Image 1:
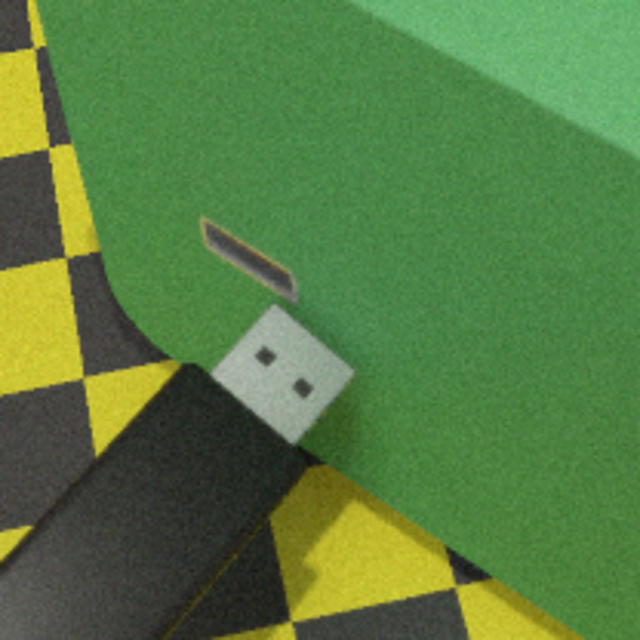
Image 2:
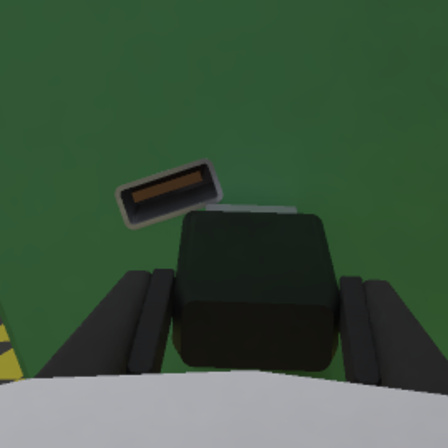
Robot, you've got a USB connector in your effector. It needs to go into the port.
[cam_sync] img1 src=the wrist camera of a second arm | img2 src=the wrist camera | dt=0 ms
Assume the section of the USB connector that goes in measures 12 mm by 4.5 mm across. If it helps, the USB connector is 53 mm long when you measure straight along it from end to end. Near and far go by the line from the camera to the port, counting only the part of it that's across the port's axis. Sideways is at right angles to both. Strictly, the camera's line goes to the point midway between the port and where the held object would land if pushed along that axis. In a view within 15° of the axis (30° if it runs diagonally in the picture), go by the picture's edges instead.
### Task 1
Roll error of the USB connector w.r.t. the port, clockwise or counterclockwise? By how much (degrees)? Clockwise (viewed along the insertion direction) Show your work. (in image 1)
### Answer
Across its tip, its midline runs from [270, 308] to [353, 378]
Matched to the port, that would run from [269, 317] to [355, 369]
So it's rolled about 20° clockwise
Answer: Clockwise, 20°

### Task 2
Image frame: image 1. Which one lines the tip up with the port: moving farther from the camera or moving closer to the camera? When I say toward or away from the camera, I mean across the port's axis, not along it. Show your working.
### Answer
Image 1: tip at [311, 343], port at [249, 260]
Image 2: tip at [250, 221], port at [168, 194]
Let g be the gap along the axis, d the offset away from image 1's camera, and s the offset to the right in image 1
s ≈ 11.3 mm
In image 1 it looks 1.7 mm out along the axis: 0.92 g + 0.4 d - 0.01 s = 1.7
In image 2 it looks 0.4 mm out along the axis: 0.22 g + 0.97 d - 0.14 s = 0.4
Solving: g = 1.2 mm, d = 1.8 mm
Answer: Closer

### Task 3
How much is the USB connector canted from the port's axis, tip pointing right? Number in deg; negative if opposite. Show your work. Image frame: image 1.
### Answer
Tip at [311, 343]
30 mm back along its center line: [135, 542]
If it were straight, that would be at [130, 538]
The difference has a component of 6.9 px right
At about 9.65 px/mm, that's 6.9 / 9.65 = 0.7 mm
Its back end leans asin(0.7 / 30) = 1° that way, so its tip points left
Answer: -1
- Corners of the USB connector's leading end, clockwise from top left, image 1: [274, 301], [358, 371], [348, 384], [266, 315]
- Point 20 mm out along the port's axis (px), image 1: [127, 384]
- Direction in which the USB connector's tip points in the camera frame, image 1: [0.62, -0.65, 0.44]
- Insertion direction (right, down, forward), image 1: [0.64, -0.64, 0.43]
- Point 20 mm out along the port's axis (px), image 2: [158, 229]
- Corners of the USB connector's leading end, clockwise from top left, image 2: [206, 203], [296, 206], [295, 239], [205, 236]
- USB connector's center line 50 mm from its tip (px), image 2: [256, 328]
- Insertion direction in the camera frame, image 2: [0.10, -0.28, 0.95]
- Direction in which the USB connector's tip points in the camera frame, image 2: [0.07, -0.28, 0.96]
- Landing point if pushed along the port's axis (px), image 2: [250, 219]
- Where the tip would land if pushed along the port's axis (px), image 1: [318, 335]

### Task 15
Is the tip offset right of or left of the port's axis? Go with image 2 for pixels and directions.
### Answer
Right

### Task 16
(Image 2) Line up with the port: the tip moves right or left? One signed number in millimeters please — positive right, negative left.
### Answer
-11.0
